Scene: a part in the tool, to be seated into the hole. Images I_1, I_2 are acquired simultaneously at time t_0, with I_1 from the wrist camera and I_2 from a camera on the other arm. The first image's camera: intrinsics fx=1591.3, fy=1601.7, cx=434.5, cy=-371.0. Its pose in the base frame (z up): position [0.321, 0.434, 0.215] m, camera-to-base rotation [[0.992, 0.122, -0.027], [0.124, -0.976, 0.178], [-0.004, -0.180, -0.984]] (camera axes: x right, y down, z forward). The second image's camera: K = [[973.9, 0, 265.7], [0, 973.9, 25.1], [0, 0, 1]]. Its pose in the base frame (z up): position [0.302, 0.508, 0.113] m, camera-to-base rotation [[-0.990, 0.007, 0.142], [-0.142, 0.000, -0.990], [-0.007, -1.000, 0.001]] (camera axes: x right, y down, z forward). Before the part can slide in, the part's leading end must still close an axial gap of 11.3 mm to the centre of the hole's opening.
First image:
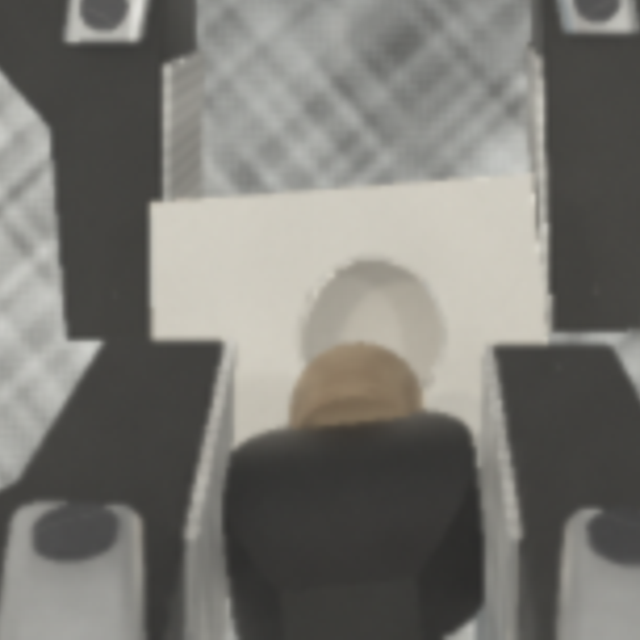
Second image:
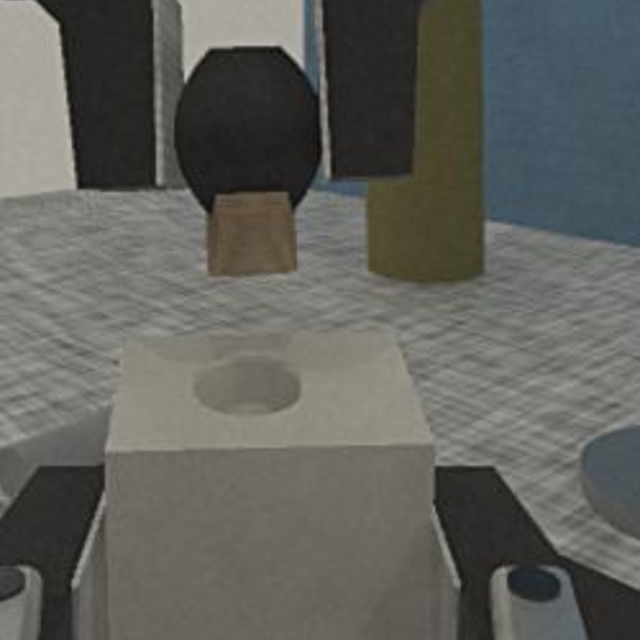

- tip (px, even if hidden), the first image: (357, 406)
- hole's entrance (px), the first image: (370, 336)
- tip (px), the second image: (252, 273)
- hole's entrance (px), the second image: (248, 384)
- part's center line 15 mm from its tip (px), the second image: (247, 141)
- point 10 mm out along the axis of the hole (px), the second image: (249, 300)
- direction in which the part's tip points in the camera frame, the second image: [0.04, 0.98, -0.19]
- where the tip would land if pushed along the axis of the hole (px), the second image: (252, 364)
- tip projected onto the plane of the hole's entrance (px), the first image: (367, 392)
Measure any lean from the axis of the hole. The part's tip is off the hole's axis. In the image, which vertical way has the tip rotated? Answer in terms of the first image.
Up
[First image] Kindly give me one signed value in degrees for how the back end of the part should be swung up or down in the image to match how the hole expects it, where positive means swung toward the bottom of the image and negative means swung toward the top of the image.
-21°
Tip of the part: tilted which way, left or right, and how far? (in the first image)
3° to the left
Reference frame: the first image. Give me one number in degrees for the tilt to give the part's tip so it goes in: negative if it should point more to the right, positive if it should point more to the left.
-3°
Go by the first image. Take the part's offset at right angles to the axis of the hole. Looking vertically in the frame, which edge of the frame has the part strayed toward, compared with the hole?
The bottom edge
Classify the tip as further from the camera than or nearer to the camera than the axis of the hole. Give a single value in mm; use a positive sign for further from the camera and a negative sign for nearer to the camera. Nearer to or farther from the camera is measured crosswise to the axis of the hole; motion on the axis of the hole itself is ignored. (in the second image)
+4
